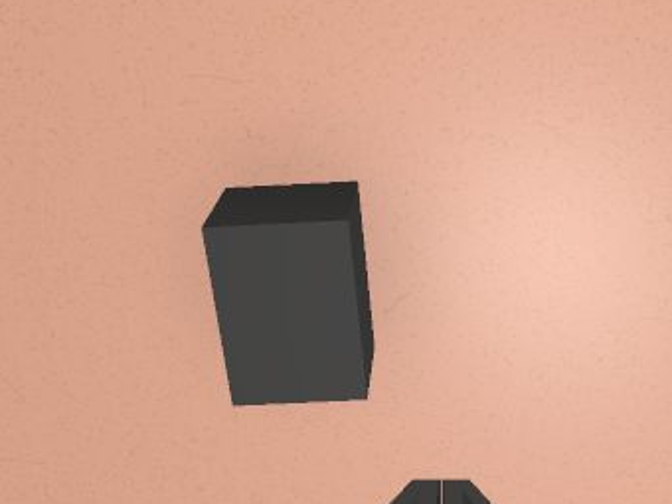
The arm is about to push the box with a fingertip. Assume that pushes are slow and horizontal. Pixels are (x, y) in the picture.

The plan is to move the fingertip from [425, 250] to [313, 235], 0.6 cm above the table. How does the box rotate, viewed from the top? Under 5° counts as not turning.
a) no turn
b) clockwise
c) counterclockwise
c
